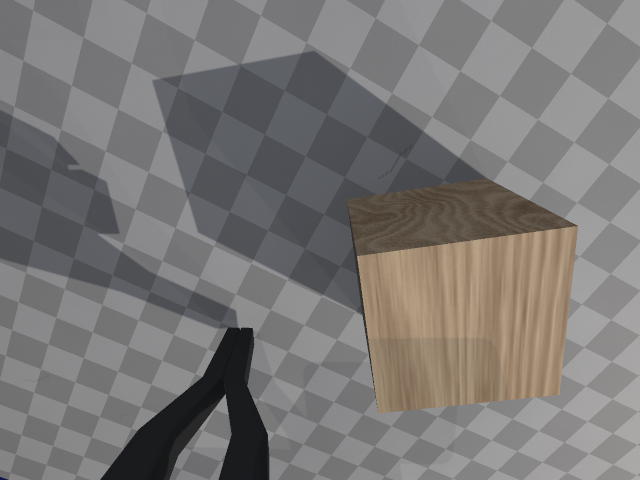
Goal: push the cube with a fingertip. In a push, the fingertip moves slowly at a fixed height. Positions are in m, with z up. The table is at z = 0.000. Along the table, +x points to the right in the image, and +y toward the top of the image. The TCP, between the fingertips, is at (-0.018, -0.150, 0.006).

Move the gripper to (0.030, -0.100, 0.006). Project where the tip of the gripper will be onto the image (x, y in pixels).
(366, 218)

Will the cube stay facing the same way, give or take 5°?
No.

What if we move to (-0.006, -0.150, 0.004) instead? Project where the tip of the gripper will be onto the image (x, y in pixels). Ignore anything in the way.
(270, 334)
